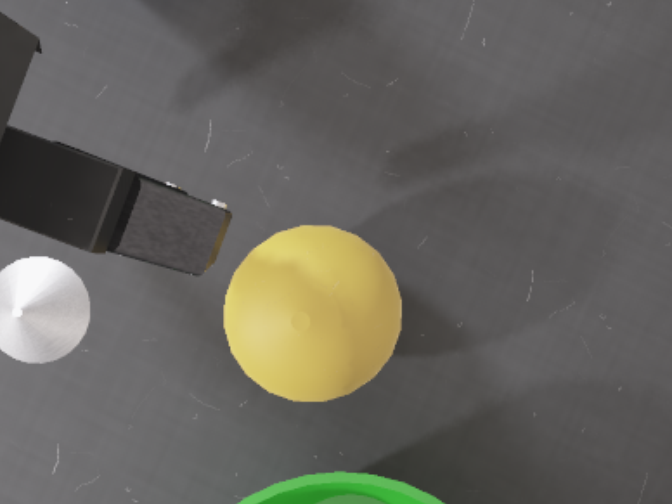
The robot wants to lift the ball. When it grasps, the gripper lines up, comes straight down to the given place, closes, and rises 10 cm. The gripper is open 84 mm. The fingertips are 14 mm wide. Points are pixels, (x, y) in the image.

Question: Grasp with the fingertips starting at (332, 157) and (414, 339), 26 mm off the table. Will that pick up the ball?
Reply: No.
